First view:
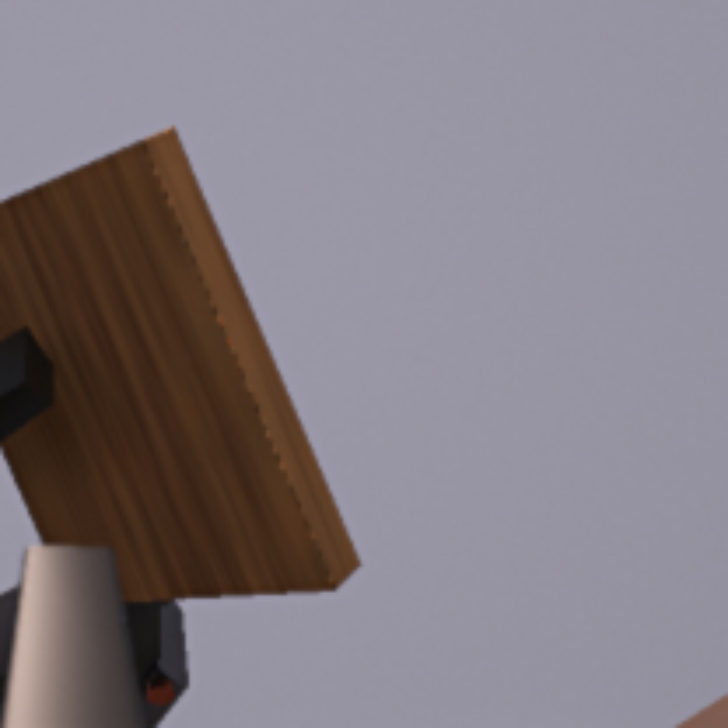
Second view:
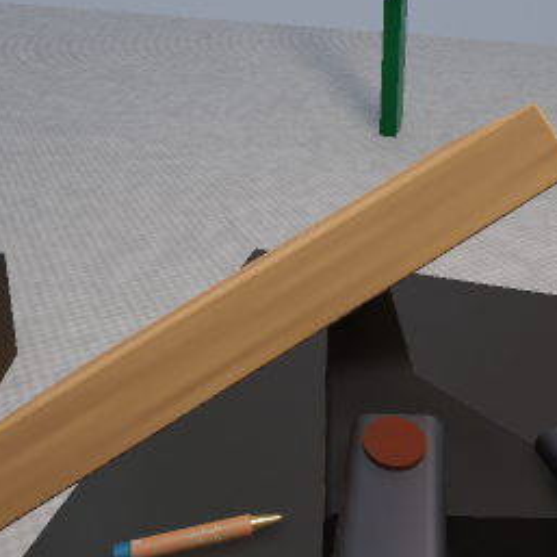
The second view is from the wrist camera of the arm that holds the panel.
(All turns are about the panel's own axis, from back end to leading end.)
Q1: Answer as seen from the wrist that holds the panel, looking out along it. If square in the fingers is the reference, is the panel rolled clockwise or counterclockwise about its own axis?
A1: counterclockwise
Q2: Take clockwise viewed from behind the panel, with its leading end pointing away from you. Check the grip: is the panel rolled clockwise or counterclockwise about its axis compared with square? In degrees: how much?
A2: 32° counterclockwise
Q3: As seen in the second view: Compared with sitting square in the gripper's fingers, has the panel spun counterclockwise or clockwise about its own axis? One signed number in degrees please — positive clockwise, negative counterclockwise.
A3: -32
